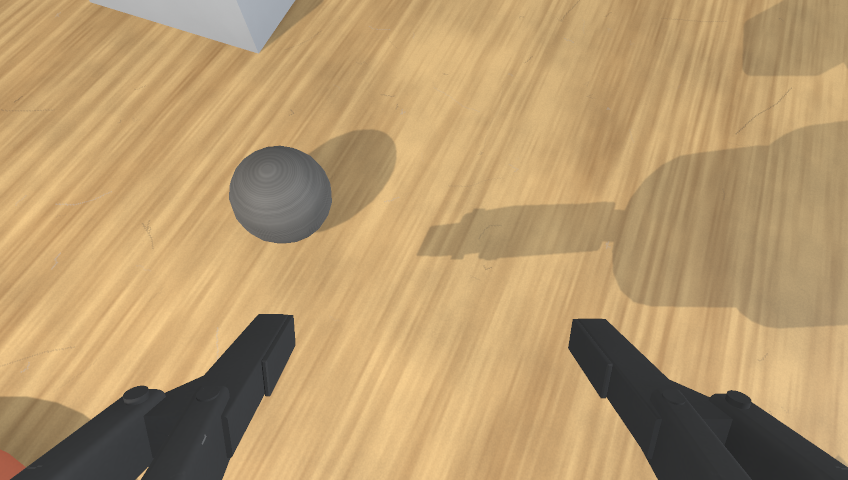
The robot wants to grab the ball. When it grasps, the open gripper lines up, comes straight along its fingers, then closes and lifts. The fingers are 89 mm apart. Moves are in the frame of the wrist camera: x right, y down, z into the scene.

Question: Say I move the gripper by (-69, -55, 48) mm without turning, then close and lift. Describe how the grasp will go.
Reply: It's held firmly, and lifts cleanly.
